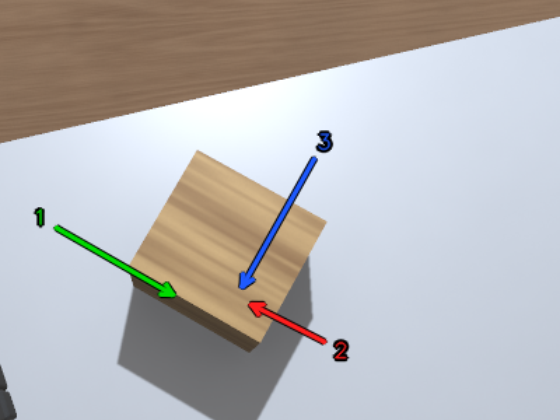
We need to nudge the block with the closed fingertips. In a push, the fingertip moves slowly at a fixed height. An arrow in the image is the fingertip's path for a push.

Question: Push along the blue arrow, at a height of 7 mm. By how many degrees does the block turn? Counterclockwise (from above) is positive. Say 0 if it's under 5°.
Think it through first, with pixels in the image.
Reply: The push goes from [314, 158] to [242, 286].
In the image, it goes mostly down.
The center of mass is at [224, 255]. Projected to the push's height, it's at [221, 263].
The push's line passes right of the center of mass.
Pushing down, right of the center of mass, turns it clockwise.
Answer: -46
